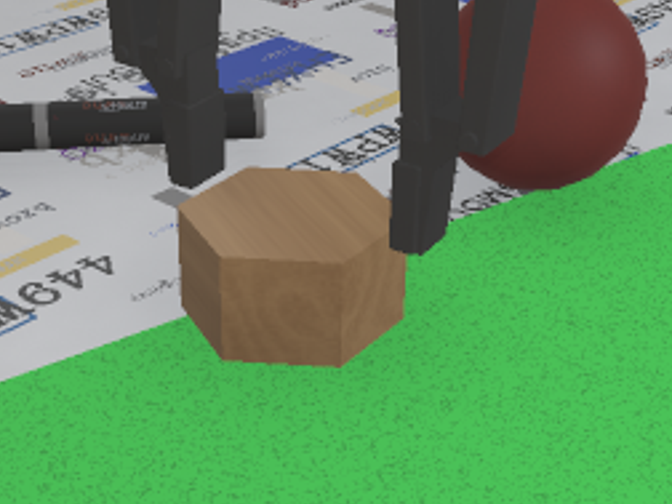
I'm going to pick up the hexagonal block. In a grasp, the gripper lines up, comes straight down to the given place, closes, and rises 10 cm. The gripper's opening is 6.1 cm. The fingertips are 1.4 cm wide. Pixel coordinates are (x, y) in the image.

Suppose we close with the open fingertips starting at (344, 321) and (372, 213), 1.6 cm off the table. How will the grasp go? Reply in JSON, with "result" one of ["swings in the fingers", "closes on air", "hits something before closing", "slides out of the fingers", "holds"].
{"result": "holds"}
